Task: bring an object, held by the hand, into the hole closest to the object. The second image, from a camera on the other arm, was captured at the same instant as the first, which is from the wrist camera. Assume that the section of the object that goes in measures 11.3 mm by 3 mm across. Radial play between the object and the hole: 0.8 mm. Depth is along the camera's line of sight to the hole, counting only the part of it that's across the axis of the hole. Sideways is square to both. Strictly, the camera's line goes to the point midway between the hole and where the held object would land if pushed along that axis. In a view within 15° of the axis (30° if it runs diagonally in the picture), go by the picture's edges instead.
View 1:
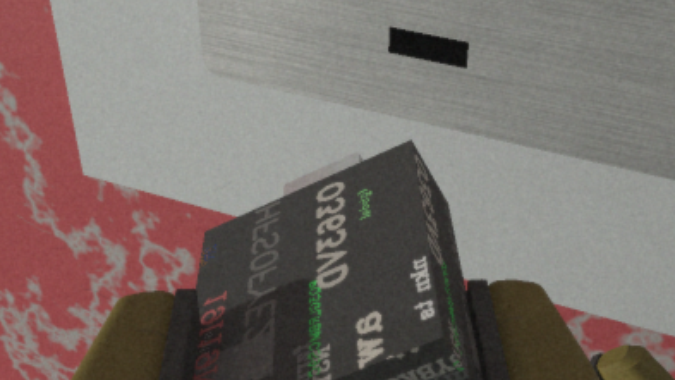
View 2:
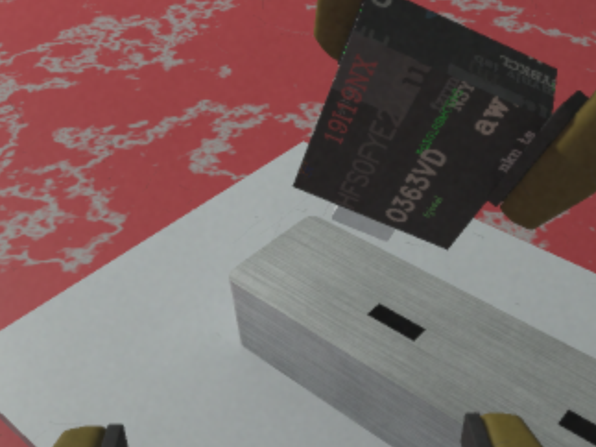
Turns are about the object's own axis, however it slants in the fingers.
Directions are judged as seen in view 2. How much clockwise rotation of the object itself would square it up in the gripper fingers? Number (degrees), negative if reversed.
27
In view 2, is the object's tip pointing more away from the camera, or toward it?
away
